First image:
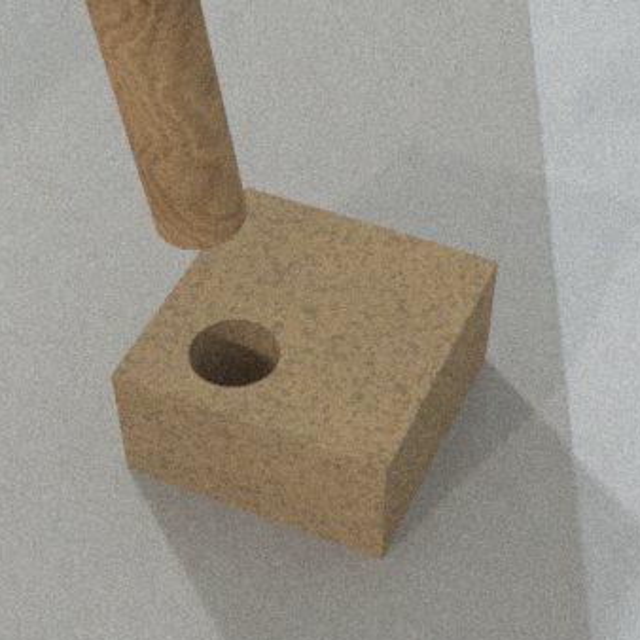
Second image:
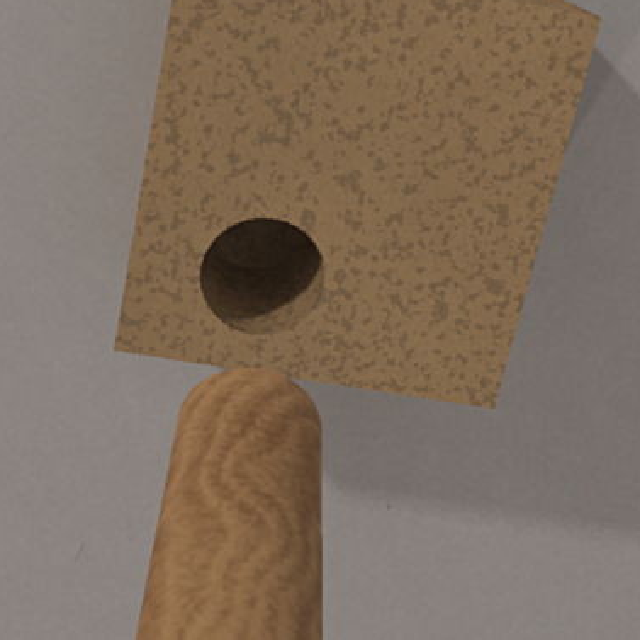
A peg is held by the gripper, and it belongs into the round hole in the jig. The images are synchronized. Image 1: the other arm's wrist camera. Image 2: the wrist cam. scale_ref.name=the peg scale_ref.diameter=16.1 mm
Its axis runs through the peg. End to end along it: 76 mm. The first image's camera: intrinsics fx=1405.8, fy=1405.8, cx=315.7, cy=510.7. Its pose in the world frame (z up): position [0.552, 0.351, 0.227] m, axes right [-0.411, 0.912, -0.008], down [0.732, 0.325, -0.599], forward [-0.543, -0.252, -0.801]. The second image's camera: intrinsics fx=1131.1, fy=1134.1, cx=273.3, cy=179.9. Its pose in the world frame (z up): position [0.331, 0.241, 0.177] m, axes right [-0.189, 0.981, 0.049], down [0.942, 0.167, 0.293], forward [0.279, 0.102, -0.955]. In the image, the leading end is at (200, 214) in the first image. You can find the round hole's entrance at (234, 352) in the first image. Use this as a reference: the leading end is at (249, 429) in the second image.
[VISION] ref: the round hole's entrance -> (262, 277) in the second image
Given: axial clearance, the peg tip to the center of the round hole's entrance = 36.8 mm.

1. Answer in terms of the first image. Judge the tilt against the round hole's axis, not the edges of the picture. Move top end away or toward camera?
away
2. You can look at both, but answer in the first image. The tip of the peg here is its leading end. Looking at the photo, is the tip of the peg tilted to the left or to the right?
To the right.
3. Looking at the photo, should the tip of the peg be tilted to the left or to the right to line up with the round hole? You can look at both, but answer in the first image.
To the left.
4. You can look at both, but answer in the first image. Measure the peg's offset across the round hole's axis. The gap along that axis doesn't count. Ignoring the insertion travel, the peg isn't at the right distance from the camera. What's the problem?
It's too close to the camera.
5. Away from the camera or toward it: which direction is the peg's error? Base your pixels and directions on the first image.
Toward the camera.
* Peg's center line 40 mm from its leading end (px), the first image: (149, 24)
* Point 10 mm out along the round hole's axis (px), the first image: (231, 315)
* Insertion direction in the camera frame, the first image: [0.01, 0.60, 0.80]
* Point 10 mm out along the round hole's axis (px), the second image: (265, 305)
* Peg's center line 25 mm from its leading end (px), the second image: (233, 595)
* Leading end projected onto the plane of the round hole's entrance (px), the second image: (242, 298)
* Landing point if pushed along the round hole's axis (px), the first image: (215, 362)
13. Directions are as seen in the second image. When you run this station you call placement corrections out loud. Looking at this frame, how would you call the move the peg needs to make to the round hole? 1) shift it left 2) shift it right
2
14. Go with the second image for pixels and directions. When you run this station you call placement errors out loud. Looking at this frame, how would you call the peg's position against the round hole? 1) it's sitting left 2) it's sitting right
1
